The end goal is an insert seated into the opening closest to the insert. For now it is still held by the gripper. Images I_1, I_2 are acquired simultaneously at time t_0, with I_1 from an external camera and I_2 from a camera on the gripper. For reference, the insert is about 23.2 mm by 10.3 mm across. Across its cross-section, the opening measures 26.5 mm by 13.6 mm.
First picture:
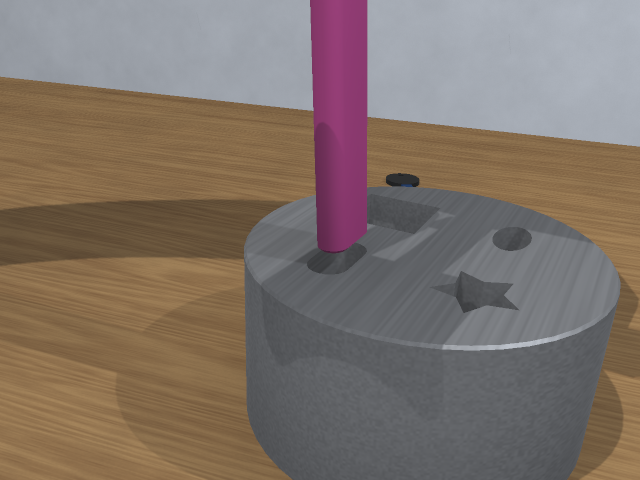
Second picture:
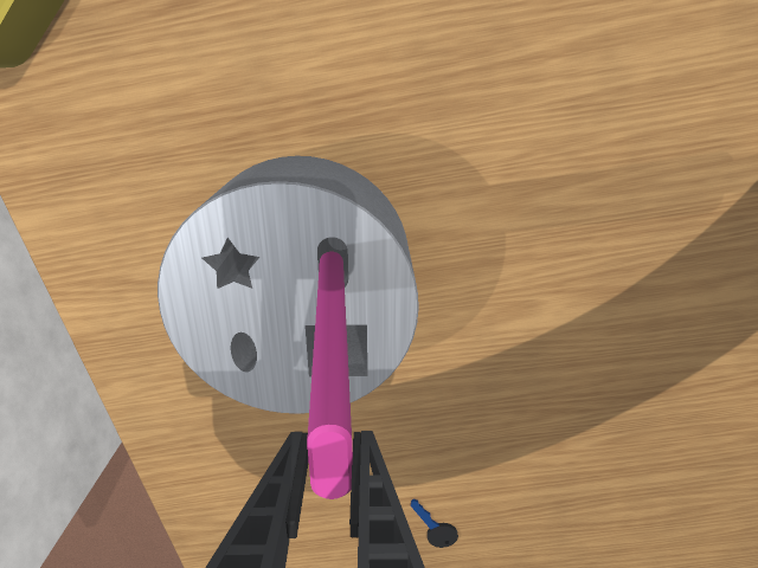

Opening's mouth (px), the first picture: [337, 257]
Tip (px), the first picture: [342, 241]
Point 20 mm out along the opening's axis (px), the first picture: [340, 198]
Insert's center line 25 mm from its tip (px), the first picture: [341, 165]
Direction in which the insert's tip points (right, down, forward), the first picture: [0.03, 0.93, 0.38]
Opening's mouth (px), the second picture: [333, 265]
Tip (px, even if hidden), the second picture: [332, 275]
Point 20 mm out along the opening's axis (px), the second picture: [329, 283]
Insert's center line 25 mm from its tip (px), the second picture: [331, 300]
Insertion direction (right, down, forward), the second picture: [0.00, -0.42, 0.91]
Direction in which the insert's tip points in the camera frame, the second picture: [-0.07, -0.42, 0.91]
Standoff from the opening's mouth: 4.6 mm
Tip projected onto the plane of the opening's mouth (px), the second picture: [332, 271]
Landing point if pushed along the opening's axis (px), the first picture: [342, 253]
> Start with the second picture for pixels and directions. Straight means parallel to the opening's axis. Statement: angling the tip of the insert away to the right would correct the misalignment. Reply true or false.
true
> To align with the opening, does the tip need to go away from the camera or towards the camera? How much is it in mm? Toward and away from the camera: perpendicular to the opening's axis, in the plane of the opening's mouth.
2.9 mm towards
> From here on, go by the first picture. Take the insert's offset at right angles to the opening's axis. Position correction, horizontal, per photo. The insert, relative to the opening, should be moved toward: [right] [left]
Left
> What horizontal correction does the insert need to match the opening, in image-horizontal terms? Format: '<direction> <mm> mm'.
left 1.5 mm
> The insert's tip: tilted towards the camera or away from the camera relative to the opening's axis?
Towards
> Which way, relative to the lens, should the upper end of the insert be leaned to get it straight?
Toward the lens
